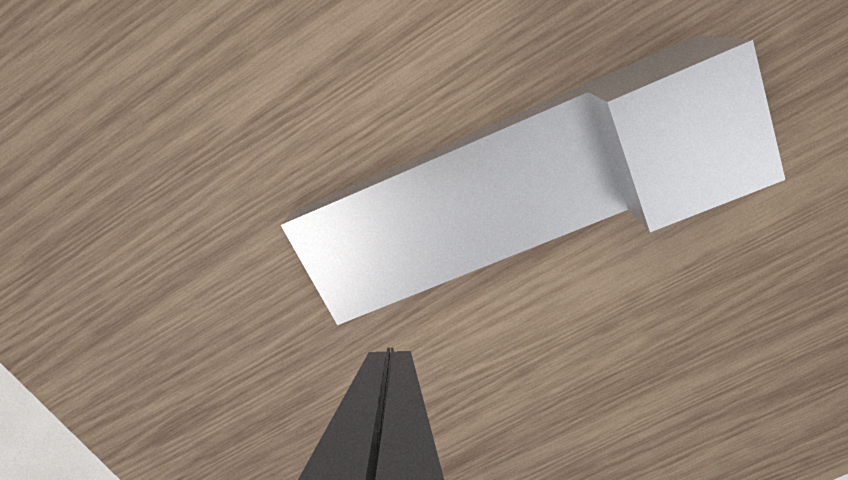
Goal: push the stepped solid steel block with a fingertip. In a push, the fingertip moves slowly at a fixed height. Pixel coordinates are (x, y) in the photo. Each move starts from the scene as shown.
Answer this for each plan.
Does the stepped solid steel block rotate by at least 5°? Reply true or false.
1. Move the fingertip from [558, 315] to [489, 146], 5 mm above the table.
true
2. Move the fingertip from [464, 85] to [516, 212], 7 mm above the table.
true
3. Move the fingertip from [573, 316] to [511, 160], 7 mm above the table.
true
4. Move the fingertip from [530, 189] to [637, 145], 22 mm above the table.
false
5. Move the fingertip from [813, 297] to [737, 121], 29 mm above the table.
true
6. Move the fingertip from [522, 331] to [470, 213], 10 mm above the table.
true
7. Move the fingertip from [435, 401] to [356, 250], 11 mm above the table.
true
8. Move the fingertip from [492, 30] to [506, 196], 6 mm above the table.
true
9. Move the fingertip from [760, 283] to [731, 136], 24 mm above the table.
true
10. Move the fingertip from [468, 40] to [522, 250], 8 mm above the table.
true
